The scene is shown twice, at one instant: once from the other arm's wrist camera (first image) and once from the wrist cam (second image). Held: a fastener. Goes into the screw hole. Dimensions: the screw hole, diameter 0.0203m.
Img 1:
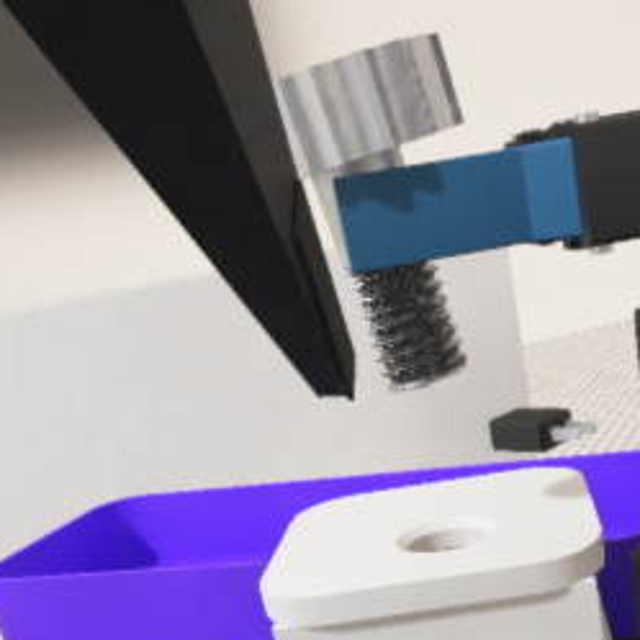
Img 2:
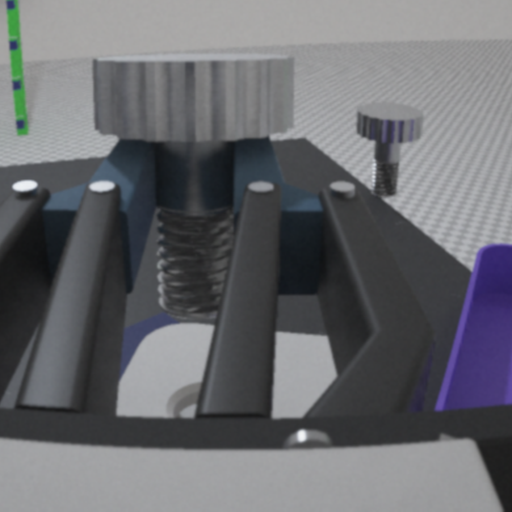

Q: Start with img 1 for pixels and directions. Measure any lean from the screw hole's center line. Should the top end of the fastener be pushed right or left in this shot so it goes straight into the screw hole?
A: Right.
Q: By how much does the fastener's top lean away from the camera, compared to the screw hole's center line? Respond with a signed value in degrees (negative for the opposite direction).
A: -1
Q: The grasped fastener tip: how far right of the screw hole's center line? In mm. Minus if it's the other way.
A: +2.5
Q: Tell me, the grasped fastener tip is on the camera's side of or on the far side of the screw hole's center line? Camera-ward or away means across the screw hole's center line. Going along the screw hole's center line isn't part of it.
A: Camera's side
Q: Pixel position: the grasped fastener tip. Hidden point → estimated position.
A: [428, 378]
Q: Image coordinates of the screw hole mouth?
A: [446, 534]
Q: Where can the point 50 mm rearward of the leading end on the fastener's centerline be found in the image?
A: [348, 143]
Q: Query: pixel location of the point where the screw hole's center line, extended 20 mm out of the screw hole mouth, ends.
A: [431, 452]
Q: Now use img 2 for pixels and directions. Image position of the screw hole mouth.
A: [207, 407]
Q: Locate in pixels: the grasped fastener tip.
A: [197, 305]
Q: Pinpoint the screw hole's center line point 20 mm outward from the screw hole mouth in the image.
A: [206, 352]
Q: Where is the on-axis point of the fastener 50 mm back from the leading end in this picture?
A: [193, 111]
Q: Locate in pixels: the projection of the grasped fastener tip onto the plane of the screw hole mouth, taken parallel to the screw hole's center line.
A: [201, 412]
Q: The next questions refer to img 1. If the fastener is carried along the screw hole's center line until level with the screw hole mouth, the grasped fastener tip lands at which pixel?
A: [456, 534]
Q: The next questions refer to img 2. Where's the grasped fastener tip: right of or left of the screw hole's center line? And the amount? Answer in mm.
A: Left, 1.9 mm
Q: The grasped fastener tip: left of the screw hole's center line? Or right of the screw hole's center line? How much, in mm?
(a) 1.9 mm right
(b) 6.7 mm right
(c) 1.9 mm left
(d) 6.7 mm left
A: c
